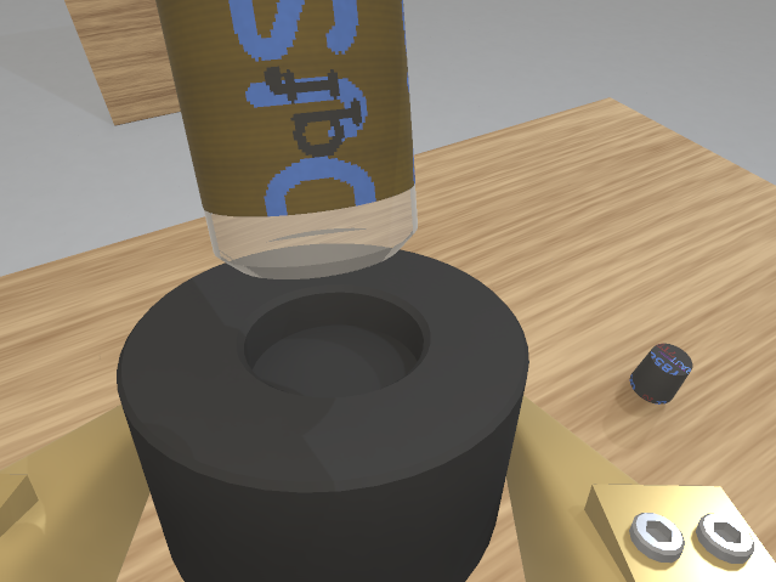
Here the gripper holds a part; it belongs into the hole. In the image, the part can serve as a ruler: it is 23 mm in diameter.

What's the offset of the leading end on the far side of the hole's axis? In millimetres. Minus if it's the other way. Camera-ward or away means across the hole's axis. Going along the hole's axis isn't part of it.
-16.5
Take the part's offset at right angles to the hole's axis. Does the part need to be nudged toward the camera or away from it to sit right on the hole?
Away from it
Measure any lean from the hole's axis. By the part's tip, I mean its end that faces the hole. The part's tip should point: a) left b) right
a
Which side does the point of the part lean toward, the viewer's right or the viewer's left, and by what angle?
The viewer's right, 5°
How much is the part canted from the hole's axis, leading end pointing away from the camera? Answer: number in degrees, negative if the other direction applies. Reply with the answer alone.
-9
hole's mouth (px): (335, 331)
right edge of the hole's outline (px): (422, 327)
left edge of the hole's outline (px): (243, 336)
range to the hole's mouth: 8.4 cm
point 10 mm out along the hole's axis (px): (333, 279)
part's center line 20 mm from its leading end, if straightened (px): (310, 60)
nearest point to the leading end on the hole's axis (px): (330, 200)
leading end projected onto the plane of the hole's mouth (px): (327, 400)
